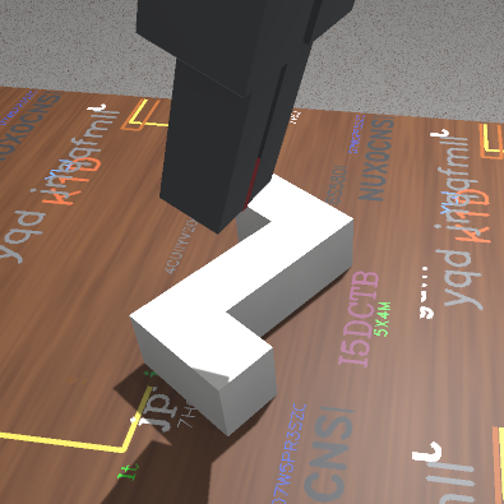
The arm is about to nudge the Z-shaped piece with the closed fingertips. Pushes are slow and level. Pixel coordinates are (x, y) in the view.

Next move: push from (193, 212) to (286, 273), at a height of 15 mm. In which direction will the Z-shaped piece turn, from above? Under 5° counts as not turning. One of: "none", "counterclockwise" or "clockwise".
clockwise
